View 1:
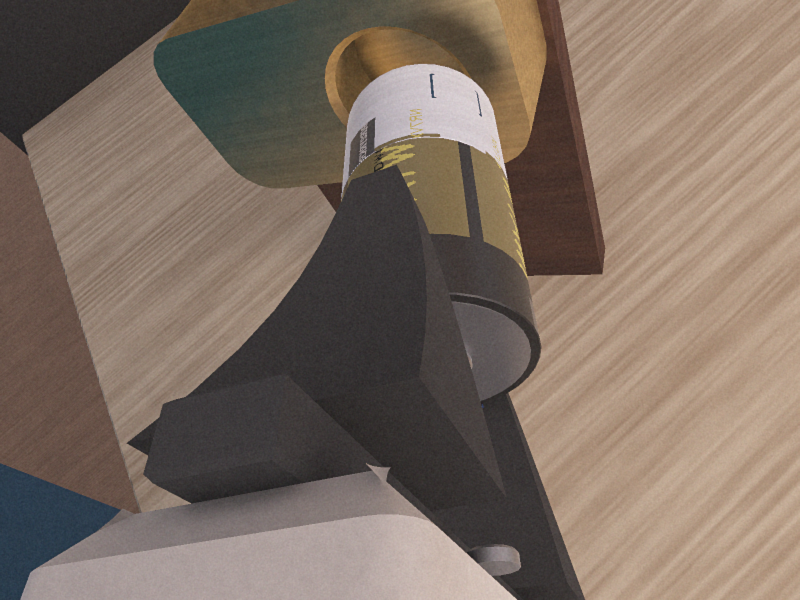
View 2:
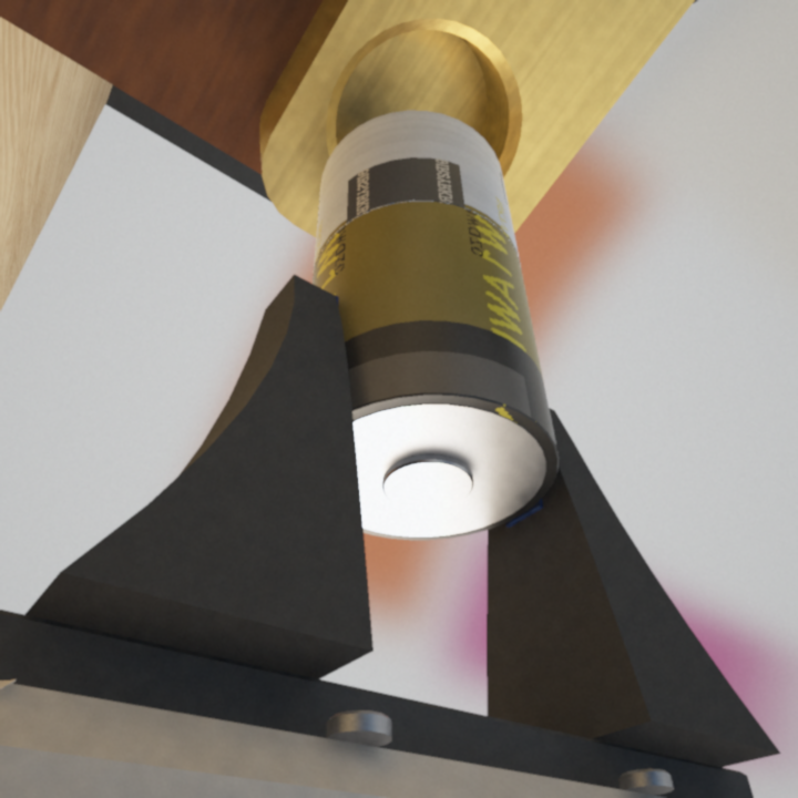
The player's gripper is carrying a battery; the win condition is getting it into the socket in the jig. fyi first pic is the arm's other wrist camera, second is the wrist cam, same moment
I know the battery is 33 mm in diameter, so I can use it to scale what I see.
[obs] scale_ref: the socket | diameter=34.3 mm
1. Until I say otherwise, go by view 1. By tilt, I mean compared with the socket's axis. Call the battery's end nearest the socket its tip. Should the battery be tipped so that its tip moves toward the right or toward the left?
Its tip should move toward the right.
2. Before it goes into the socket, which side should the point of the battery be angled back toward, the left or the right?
It should be angled back toward the right.
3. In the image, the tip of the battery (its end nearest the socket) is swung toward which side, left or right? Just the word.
left
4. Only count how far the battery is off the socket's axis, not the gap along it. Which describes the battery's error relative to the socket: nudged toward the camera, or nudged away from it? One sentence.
It's nudged toward the camera.
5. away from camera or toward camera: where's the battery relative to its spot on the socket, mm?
toward camera, 6 mm
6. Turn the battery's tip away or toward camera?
toward
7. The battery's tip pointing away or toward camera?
away
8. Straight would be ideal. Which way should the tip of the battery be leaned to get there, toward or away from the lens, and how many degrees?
Toward the lens, 13°
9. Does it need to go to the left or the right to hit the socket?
left
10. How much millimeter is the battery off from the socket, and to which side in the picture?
7 mm to the right
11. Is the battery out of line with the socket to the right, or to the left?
right
